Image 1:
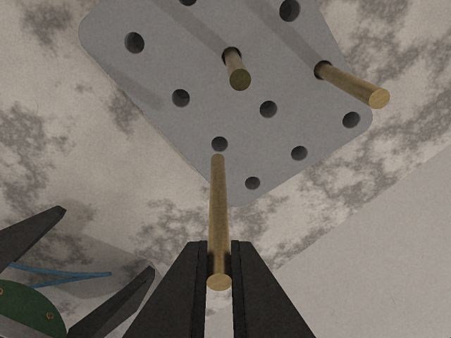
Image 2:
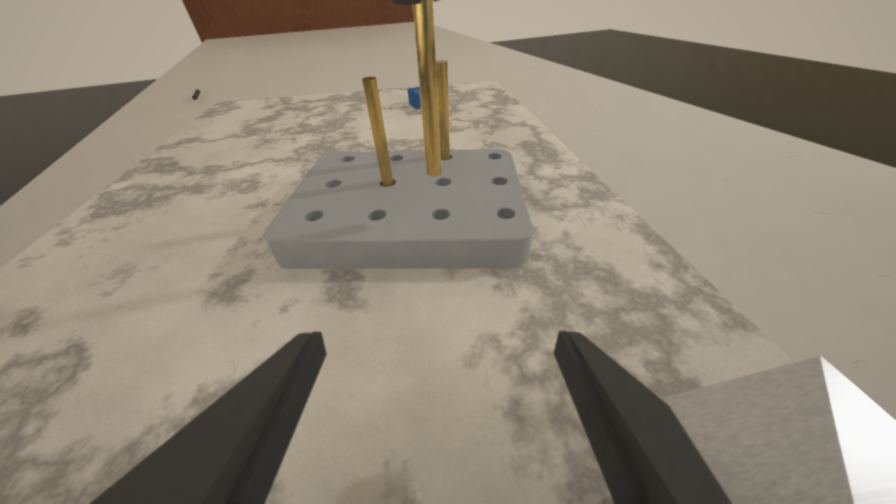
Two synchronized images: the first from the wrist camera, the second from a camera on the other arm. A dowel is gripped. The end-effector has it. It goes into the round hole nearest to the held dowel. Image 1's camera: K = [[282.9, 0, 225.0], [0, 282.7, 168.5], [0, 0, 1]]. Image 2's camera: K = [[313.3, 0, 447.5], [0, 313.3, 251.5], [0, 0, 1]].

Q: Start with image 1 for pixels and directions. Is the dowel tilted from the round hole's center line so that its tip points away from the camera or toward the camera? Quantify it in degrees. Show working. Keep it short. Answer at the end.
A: Tip at [217, 159]
50 mm back along its center line: [218, 240]
If it were straight, that would be at [218, 240]
The difference has a component of 0.0 px away from the camera
At about 2.71 px/mm, that's 0.0 / 2.71 = 0.0 mm
Its back end leans asin(0.0 / 50) = 0° that way
=> 0°
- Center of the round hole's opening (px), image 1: [219, 144]
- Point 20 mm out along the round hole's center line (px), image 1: [220, 162]
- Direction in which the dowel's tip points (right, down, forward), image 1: [-0.03, -0.48, 0.88]
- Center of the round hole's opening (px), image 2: [440, 213]
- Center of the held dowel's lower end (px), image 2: [434, 172]
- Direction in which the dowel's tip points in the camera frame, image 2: [0.03, 0.74, 0.67]
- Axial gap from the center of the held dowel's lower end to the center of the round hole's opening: 20.3 mm
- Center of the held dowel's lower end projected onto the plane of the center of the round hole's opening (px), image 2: [436, 213]
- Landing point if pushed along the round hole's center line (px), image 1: [217, 141]
